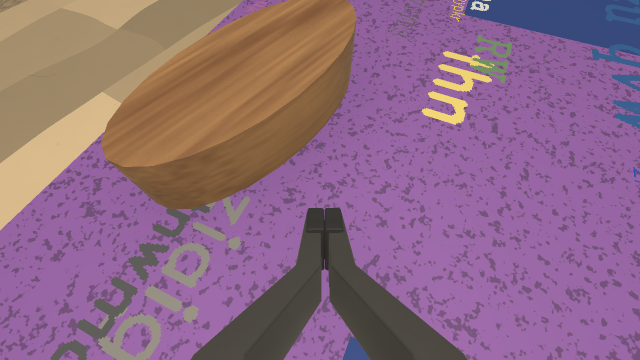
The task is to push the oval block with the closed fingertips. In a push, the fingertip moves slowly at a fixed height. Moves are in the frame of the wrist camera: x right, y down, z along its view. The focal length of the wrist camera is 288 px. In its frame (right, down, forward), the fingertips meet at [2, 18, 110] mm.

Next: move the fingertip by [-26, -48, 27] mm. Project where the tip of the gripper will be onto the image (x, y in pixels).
[269, 118]

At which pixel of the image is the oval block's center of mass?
[256, 93]

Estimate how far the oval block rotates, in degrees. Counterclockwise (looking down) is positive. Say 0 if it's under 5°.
0
